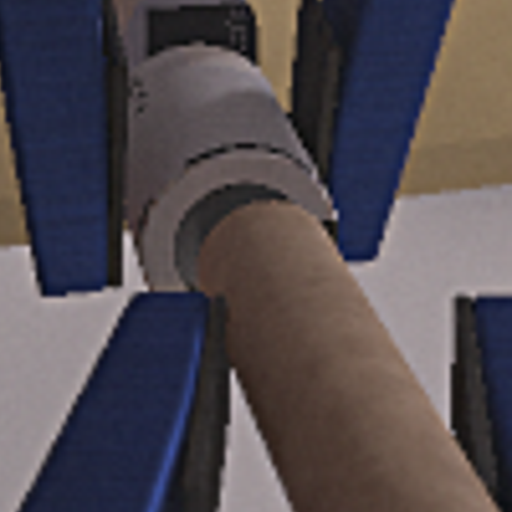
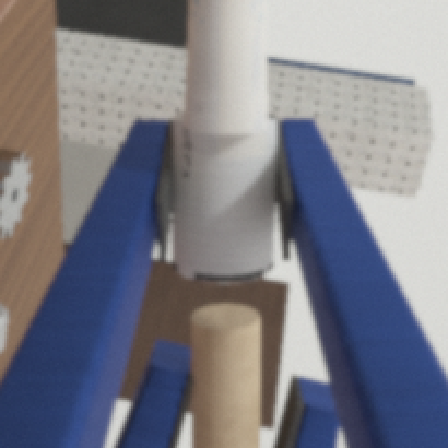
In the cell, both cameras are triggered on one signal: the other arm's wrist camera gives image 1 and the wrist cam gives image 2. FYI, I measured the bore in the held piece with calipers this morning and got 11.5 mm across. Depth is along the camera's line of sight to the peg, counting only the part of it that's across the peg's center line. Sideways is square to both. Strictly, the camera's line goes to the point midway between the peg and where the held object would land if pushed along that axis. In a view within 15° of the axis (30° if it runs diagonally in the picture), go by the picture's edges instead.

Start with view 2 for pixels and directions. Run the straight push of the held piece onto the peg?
Not yet. Swing the held piece's back end 3 deg away from the viewer, pivoting on its leading end. Move the held piece 1.6 mm toward the viewer. Then guide it straight on.
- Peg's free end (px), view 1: (265, 265)
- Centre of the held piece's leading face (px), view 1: (239, 244)
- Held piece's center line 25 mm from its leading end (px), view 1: (192, 126)
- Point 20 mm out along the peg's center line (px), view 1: (216, 172)
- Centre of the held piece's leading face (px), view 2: (222, 264)
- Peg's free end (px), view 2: (225, 316)
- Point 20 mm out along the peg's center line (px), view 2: (225, 194)
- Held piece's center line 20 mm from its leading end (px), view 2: (224, 145)
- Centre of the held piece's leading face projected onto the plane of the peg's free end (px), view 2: (223, 312)
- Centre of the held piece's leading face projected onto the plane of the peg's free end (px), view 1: (260, 284)

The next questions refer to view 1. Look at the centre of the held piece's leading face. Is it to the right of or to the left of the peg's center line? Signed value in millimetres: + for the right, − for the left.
-1.0

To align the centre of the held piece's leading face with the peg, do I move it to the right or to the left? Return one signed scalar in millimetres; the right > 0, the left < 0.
1.0
